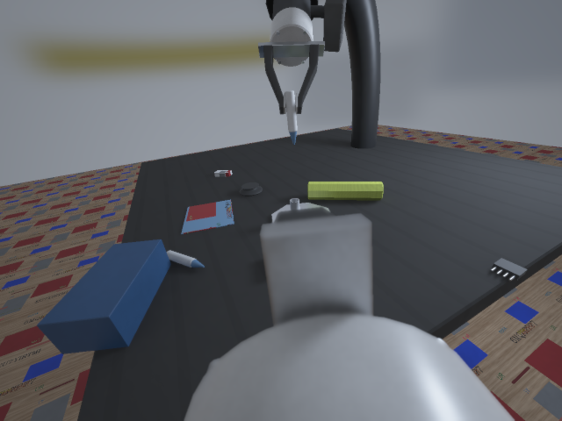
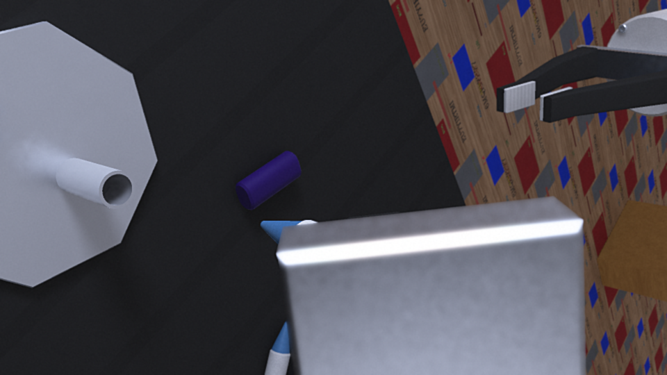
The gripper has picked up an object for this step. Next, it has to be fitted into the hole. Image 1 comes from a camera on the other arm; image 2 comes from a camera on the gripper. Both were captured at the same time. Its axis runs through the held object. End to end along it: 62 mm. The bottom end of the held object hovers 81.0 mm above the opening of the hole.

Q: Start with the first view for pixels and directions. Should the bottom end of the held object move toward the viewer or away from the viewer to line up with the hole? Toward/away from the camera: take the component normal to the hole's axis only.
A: away
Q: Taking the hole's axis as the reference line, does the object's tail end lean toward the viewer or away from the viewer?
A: away
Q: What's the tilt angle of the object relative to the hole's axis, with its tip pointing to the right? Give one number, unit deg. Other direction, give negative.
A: 3
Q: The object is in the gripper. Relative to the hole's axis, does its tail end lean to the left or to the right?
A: left
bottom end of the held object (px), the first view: (294, 144)
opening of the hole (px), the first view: (294, 200)
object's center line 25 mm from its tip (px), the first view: (292, 124)
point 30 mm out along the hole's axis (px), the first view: (293, 181)
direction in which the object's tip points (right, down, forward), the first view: [0.12, 0.90, 0.42]
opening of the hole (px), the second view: (117, 189)
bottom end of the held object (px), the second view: (263, 224)
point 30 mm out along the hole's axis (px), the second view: (162, 204)
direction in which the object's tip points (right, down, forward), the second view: [-0.68, -0.22, 0.70]
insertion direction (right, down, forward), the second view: [-0.72, -0.16, 0.67]
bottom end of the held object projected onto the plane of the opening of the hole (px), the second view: (117, 180)
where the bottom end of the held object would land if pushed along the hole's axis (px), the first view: (296, 200)
